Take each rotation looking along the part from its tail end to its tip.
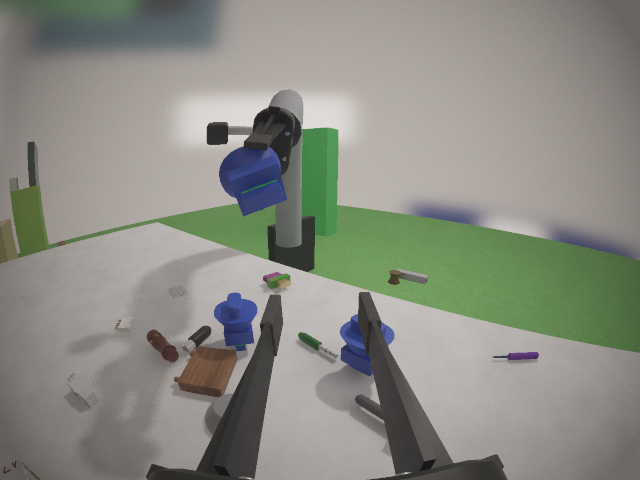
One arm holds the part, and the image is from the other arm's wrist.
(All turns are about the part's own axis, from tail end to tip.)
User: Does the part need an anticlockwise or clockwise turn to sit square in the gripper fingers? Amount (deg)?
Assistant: Anticlockwise, 19.1°
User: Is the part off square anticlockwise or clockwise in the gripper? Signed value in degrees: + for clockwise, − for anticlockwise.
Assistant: 19.1
